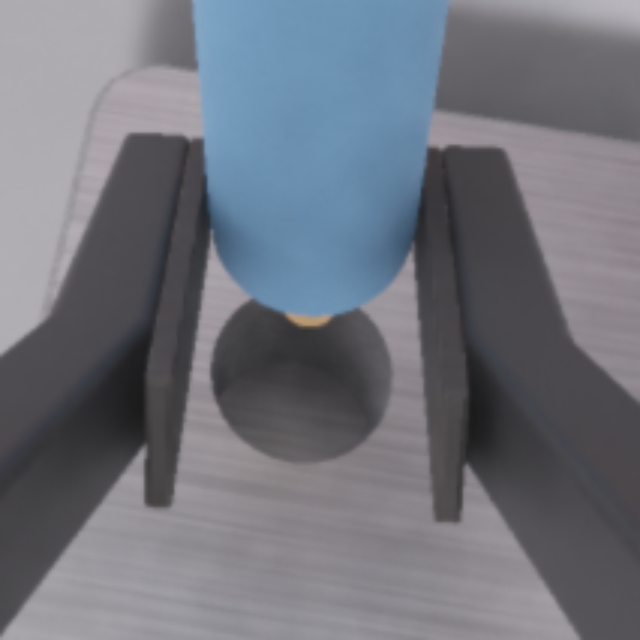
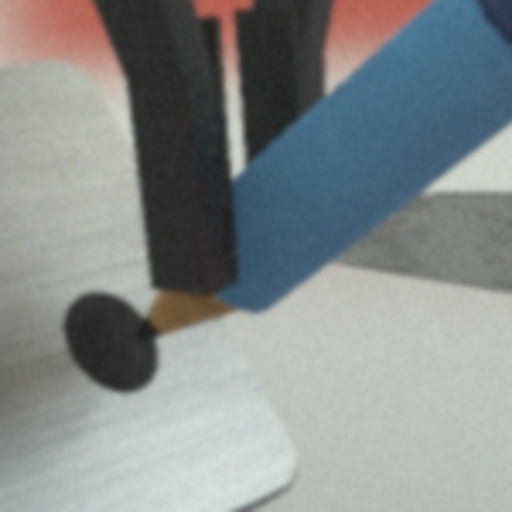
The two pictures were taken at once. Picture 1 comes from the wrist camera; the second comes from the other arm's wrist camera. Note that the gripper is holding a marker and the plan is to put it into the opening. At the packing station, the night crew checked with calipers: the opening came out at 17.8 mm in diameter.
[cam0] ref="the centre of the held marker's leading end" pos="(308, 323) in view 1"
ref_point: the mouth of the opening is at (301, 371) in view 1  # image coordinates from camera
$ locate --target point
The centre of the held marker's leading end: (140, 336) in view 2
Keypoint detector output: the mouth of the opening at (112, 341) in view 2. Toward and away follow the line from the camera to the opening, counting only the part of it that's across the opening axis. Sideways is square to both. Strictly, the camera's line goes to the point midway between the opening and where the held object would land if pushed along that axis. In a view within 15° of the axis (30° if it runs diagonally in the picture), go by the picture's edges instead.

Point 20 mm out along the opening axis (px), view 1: (317, 290)
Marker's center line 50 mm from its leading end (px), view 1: (317, 58)
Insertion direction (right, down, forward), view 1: [-0.04, 0.57, 0.82]
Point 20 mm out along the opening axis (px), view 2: (182, 280)
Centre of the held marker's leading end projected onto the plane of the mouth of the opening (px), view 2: (119, 354)
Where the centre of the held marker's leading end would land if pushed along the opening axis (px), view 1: (304, 347)
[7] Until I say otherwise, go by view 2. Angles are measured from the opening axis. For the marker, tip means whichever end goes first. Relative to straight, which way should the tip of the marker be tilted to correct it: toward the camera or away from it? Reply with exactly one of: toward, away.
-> away
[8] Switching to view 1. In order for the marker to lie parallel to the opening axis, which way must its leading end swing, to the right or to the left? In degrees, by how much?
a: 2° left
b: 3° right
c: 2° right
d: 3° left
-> d
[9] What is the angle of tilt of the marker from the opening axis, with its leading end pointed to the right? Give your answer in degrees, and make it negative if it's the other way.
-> 3
